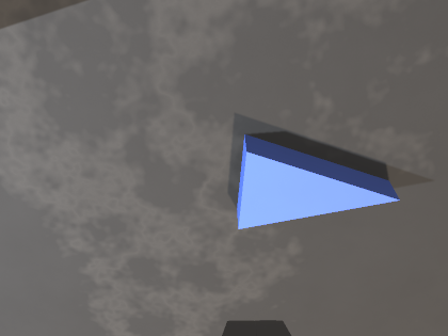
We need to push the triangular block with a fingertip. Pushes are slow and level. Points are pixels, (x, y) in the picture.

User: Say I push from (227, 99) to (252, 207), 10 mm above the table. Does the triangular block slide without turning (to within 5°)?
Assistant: No
